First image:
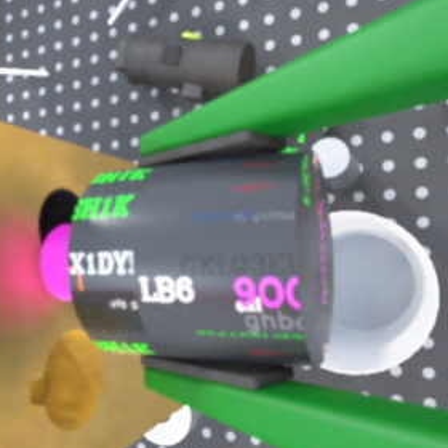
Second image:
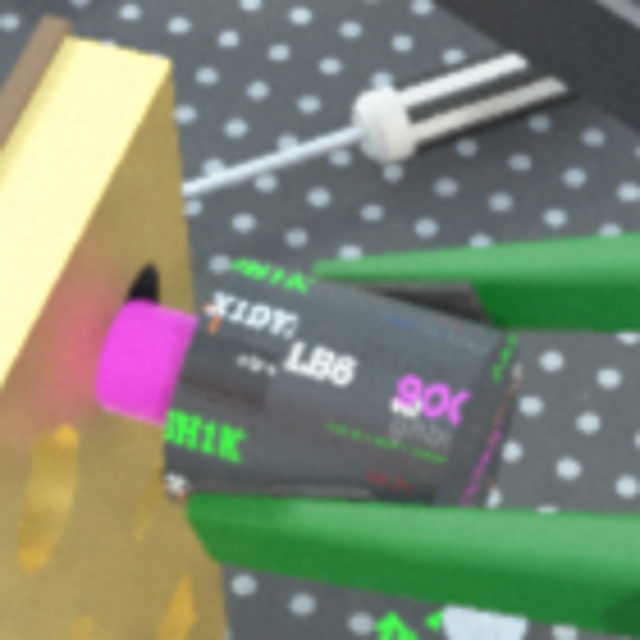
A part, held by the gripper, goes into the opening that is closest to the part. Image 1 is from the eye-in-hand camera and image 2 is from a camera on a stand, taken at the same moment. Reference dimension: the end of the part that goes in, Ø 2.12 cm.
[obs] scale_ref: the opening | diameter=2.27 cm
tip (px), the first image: (64, 262)
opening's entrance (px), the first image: (66, 229)
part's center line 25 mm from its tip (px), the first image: (141, 260)
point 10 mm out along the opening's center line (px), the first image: (95, 226)
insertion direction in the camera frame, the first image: [-0.91, 0.08, 0.42]
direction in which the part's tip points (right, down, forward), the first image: [-0.91, 0.04, 0.42]
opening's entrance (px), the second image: (136, 324)
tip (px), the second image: (119, 354)
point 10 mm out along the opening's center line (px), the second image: (185, 337)
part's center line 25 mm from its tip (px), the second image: (243, 391)
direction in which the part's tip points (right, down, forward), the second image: [-0.92, -0.27, 0.30]
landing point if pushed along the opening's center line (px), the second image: (116, 353)
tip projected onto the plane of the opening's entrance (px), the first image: (63, 262)

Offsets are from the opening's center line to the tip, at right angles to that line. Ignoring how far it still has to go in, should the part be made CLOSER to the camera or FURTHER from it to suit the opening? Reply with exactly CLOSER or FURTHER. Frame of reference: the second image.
FURTHER

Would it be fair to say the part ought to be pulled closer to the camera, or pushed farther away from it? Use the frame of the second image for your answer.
pushed

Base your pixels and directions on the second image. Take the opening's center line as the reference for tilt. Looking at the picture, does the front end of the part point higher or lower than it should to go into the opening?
higher

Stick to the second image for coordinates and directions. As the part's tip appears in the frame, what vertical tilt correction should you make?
Tip tilted down

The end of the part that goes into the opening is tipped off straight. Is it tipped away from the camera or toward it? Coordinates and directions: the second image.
away

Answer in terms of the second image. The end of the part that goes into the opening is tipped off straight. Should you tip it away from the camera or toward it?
toward
